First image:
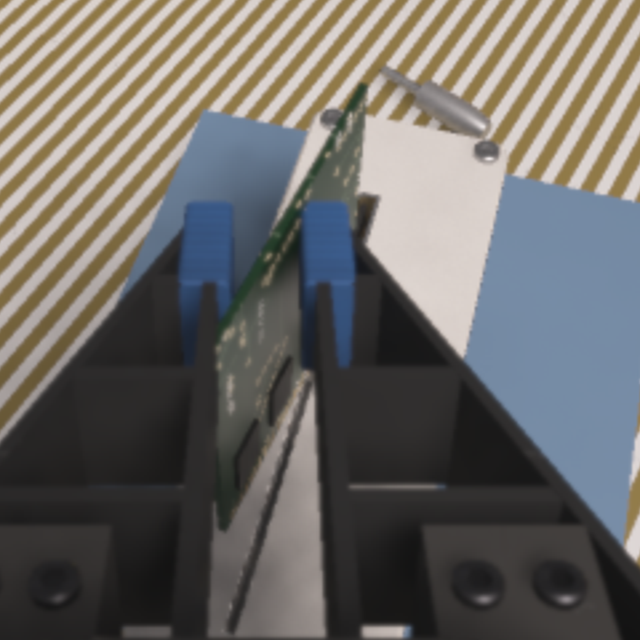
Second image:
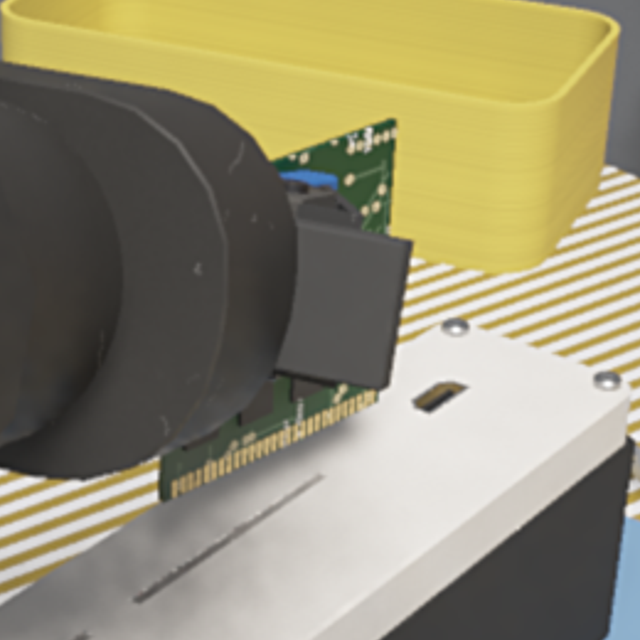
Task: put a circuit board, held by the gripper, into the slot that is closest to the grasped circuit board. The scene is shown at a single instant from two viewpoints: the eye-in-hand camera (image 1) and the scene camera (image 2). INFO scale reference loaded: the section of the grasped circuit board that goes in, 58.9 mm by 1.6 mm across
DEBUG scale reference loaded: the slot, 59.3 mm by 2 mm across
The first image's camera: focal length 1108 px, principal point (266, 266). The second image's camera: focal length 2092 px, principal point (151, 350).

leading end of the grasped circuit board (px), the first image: (288, 403)
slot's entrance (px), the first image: (273, 490)
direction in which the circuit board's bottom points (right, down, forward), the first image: [0.01, 0.59, 0.81]
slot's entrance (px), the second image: (233, 534)
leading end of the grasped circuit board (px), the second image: (272, 449)
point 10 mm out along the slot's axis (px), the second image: (235, 490)
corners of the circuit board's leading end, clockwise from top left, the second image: (161, 498), (369, 401), (375, 404), (167, 502)
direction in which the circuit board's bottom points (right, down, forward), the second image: [-0.01, 0.88, 0.47]
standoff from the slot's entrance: 12.9 mm
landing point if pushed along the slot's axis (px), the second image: (270, 505)
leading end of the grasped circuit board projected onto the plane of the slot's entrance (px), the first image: (287, 433)

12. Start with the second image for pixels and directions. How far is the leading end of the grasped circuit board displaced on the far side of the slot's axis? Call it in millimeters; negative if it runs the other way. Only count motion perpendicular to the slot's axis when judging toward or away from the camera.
+11.0

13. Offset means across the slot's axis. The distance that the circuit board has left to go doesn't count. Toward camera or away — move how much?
11.0 mm toward the camera.

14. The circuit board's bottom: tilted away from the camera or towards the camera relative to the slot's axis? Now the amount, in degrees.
0 degrees

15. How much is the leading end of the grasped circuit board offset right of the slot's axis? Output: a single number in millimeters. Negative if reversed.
+7.0

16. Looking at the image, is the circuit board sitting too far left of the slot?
No

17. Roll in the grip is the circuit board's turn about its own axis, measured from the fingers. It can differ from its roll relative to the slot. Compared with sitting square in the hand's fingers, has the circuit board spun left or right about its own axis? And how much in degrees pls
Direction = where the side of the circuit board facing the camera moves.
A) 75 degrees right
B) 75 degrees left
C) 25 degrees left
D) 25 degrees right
C

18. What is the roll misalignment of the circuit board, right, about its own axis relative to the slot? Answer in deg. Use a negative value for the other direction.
-9

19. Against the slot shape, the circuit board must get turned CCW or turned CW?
CCW

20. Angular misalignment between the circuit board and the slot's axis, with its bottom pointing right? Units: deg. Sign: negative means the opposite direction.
0
